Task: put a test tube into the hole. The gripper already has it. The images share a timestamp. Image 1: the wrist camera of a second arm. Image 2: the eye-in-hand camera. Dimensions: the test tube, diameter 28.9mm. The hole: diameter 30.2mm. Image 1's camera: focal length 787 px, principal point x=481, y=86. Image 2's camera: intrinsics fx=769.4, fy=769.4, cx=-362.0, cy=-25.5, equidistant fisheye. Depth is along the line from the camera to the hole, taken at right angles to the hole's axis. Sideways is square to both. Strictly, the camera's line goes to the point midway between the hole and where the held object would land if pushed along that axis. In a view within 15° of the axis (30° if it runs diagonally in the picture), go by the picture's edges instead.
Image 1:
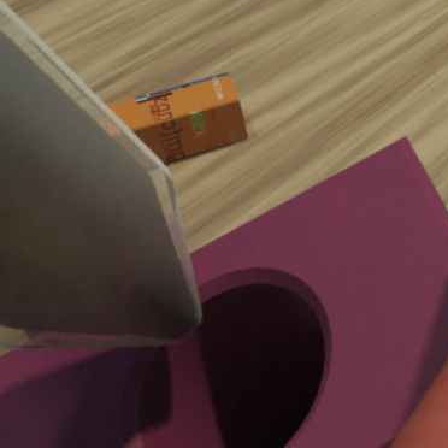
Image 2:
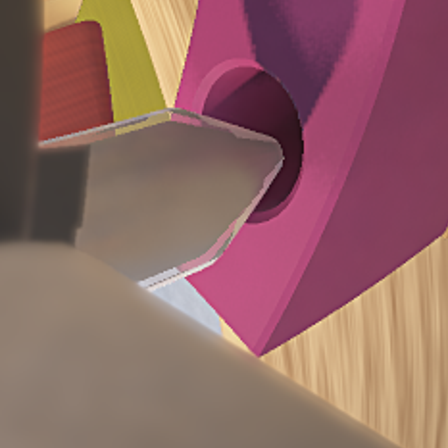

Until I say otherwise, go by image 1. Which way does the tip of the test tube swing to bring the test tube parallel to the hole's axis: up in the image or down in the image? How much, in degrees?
0°

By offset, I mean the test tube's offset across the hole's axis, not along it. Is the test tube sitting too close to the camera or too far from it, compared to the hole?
Too far

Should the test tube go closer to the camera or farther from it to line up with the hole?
Closer
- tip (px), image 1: x=180, y=322
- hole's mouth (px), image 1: x=224, y=372
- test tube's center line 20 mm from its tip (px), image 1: x=100, y=261
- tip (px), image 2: x=269, y=155
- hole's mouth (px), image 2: x=243, y=142
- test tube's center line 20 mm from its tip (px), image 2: x=202, y=181
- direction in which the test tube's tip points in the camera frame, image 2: [0.99, -0.11, 0.08]
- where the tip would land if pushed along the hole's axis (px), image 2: x=279, y=151
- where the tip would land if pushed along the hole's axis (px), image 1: x=191, y=331

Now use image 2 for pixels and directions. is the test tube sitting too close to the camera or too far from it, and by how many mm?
too close to the camera, 9.3 mm

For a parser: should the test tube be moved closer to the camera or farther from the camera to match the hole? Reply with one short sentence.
It should be moved farther from the camera.
